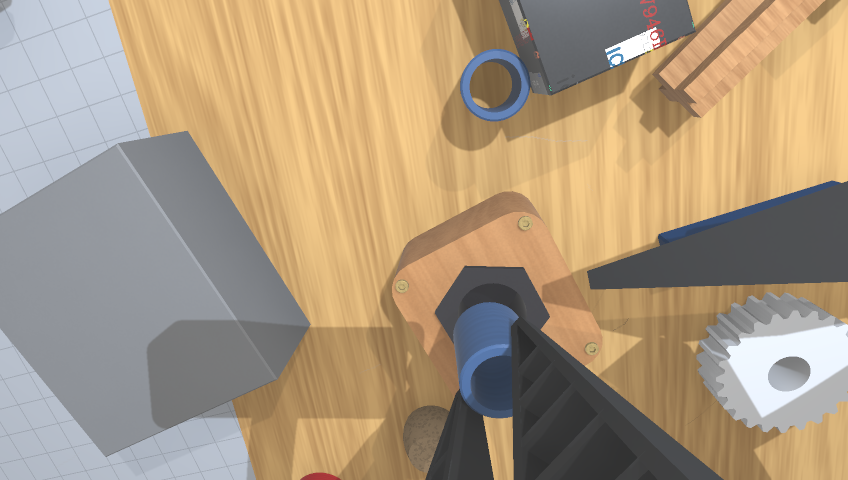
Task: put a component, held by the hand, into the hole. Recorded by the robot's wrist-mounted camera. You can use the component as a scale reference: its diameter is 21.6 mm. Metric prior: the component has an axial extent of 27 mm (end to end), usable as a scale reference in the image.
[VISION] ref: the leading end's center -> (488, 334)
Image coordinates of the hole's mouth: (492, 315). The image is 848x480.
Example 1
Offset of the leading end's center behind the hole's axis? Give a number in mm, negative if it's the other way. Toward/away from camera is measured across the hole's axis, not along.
-2.1
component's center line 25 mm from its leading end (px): (500, 378)
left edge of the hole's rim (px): (458, 319)
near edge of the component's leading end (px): (483, 302)
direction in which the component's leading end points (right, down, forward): [0.00, -0.28, 0.96]
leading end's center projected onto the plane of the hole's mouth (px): (485, 310)
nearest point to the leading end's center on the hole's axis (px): (496, 339)
